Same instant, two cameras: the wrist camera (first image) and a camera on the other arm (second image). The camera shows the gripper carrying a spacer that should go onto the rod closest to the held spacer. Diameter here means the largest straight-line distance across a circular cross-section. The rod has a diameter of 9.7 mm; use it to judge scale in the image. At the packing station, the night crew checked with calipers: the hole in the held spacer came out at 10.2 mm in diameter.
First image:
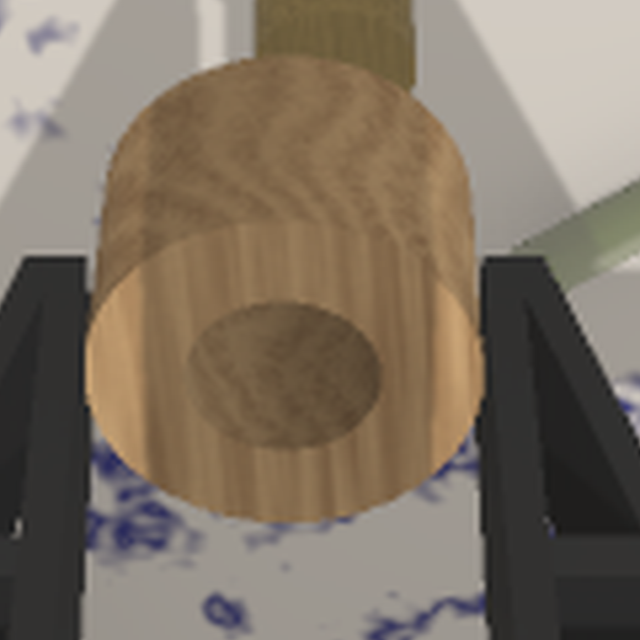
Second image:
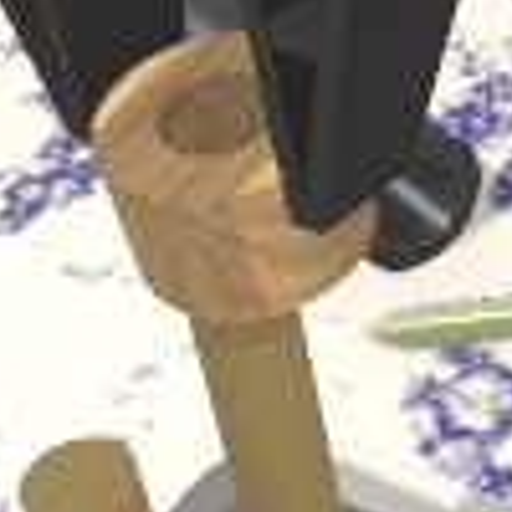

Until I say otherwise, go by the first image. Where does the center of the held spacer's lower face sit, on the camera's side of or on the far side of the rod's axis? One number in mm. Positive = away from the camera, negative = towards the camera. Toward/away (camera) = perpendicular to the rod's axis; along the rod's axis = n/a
+1.1
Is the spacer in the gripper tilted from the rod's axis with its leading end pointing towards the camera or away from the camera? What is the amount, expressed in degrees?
away, 6°
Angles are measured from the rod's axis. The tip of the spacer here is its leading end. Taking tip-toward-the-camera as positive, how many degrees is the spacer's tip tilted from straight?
-6 degrees
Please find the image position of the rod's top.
(334, 72)
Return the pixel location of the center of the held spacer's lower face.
(288, 200)
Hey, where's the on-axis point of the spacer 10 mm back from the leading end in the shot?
(284, 328)
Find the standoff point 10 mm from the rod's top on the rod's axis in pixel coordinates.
(336, 199)
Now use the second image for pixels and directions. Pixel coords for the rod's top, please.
(243, 311)
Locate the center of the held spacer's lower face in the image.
(257, 234)
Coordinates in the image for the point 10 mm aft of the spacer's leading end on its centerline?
(228, 146)
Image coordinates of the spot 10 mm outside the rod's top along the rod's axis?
(222, 223)
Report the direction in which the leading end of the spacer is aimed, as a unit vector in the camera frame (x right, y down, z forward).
[0.12, 0.66, 0.74]
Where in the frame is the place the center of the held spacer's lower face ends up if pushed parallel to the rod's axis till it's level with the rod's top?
(275, 313)
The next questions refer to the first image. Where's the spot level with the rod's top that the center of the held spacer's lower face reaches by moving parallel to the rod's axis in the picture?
(289, 86)
